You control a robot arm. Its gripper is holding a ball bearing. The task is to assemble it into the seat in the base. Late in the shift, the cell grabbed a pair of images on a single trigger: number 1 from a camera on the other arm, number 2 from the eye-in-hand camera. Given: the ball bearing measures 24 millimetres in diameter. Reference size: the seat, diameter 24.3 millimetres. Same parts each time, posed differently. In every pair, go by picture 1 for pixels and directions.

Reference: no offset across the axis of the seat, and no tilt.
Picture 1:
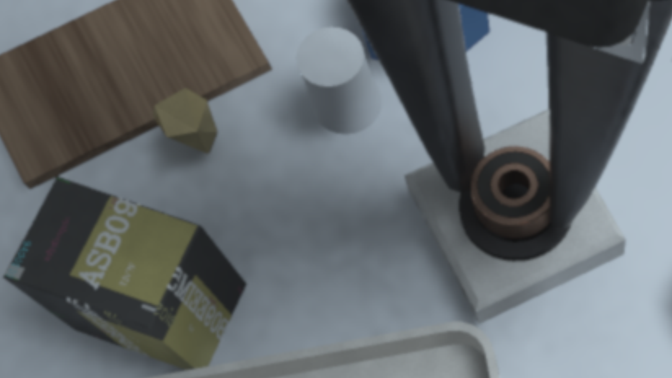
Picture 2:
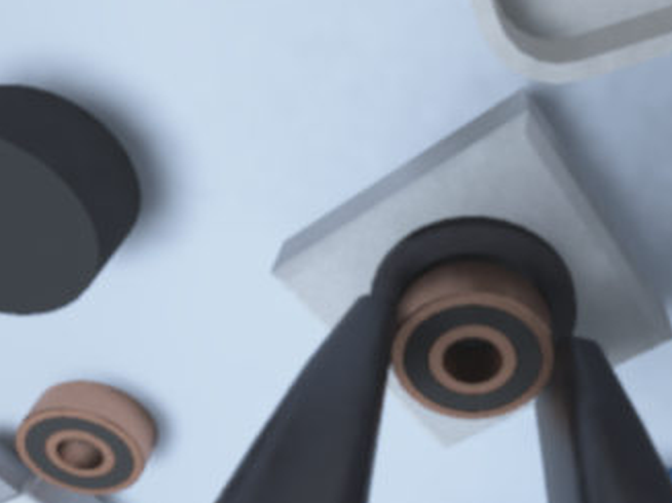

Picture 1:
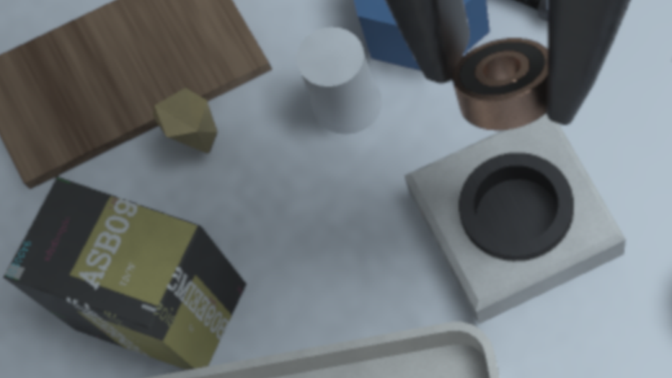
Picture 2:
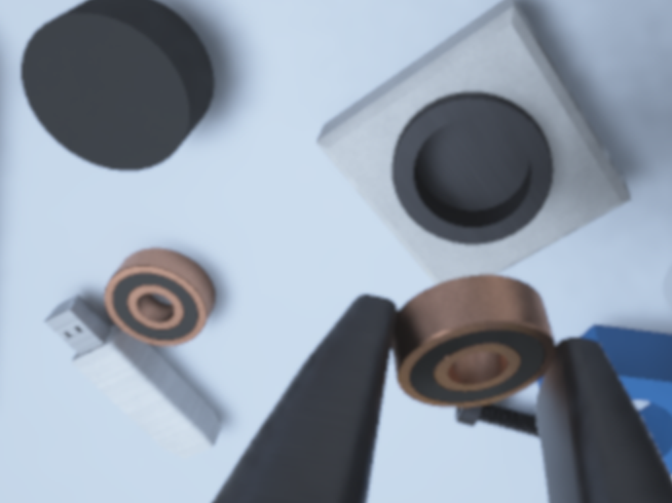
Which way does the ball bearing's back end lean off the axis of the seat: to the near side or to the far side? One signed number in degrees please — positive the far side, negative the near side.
21.5
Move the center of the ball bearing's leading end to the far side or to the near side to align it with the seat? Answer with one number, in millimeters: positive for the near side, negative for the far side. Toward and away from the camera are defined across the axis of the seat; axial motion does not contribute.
1.7
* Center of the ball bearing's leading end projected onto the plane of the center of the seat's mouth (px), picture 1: [518, 197]

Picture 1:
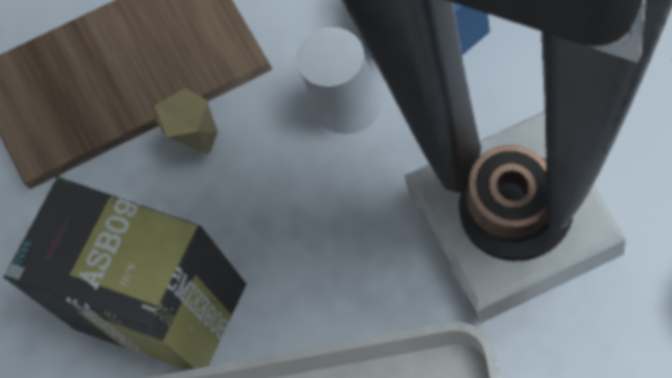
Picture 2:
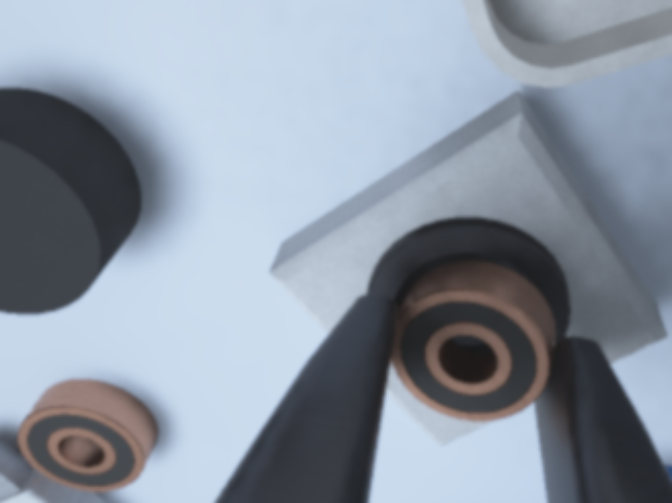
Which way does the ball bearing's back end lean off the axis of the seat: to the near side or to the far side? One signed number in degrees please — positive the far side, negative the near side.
-5.0
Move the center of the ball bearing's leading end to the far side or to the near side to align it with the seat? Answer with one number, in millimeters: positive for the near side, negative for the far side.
-0.5
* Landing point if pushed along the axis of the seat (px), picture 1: [510, 205]

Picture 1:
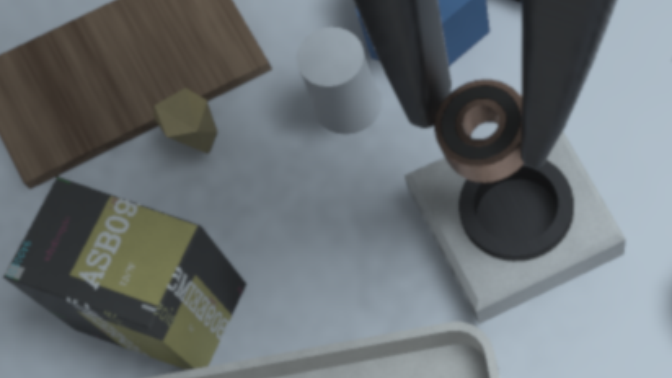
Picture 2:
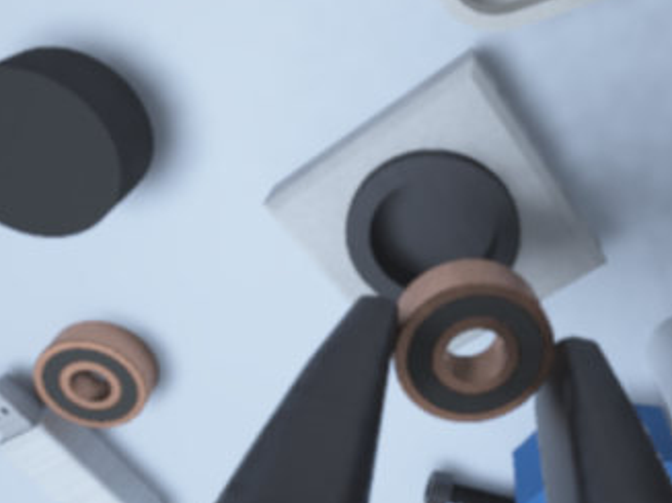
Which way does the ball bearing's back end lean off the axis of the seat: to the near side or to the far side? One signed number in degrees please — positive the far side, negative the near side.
-1.1
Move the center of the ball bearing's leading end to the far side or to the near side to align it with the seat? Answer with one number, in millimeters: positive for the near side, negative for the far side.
3.4
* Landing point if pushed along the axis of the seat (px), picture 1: [495, 194]
